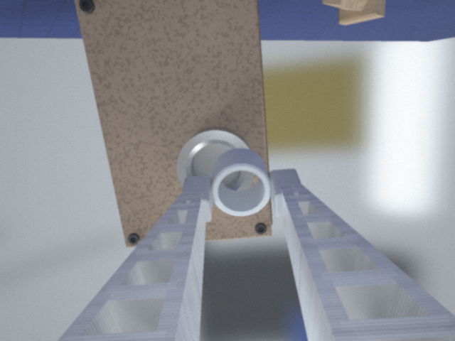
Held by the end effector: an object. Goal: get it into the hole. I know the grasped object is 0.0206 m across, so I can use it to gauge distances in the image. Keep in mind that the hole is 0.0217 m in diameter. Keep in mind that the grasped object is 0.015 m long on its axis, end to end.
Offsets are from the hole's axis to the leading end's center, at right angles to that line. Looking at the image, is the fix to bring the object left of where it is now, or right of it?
The fix is to bring it left.
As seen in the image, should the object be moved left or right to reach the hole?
Left
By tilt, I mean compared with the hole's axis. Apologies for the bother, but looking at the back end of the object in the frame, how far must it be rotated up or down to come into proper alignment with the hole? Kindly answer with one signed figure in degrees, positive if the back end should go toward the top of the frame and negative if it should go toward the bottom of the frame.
+9.9°
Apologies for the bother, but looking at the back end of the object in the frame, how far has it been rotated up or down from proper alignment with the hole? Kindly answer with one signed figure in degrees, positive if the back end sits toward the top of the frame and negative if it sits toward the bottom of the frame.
-9.9°
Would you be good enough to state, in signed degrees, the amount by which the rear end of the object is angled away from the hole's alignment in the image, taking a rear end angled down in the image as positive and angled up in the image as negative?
+9.9°
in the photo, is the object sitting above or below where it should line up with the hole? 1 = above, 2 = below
1
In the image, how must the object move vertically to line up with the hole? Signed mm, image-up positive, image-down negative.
-1.6 mm
